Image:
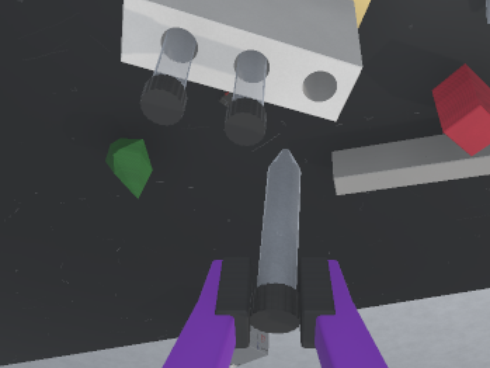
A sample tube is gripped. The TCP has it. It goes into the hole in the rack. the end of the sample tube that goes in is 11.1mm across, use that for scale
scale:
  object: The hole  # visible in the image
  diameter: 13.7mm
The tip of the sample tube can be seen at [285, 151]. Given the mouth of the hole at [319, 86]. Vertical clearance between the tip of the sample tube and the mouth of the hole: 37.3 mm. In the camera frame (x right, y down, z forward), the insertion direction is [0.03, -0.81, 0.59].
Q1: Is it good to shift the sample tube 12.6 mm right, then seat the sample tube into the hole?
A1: Yes. It's already straight, so go ahead.
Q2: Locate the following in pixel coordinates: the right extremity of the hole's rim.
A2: [337, 86]
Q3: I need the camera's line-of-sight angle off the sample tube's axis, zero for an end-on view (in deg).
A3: 42°
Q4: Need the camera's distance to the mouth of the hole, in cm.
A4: 20.1 cm
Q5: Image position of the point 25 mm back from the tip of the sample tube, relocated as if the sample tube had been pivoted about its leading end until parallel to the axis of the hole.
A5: [284, 204]
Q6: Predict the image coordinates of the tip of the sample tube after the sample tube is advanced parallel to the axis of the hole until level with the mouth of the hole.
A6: [287, 88]
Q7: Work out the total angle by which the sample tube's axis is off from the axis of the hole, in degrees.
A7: 2°
